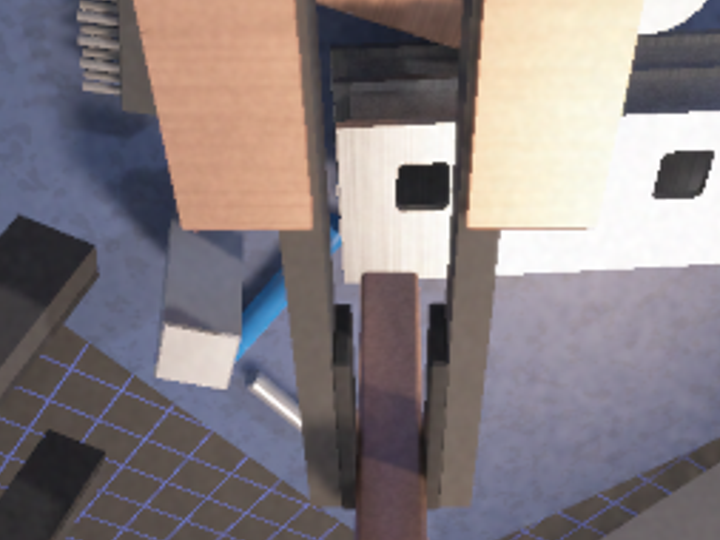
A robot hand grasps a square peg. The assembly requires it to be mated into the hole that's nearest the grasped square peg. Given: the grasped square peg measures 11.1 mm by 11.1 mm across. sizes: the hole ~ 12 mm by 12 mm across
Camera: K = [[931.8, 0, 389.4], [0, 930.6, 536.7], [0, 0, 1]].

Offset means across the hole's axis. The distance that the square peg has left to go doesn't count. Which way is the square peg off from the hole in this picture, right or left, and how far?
Left, 10.0 mm
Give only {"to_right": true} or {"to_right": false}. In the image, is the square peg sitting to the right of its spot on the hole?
{"to_right": false}
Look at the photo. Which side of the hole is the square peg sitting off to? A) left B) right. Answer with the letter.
A
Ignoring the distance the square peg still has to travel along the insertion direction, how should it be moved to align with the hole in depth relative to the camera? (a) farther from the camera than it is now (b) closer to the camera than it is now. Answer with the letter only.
a
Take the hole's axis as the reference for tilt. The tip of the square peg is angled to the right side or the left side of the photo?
It is angled to the right side.
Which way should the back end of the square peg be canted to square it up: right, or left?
It should be canted right.
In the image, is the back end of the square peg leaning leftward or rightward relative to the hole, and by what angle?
Leftward, 4°
